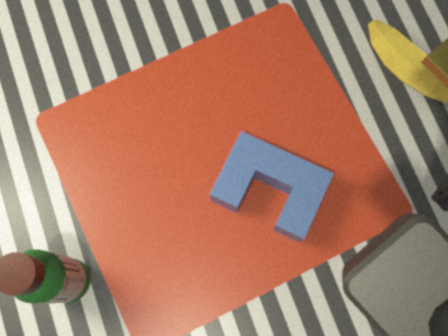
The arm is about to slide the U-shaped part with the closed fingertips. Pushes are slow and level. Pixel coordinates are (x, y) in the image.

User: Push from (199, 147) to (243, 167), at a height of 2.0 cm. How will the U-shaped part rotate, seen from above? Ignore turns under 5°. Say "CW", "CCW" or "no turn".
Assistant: no turn
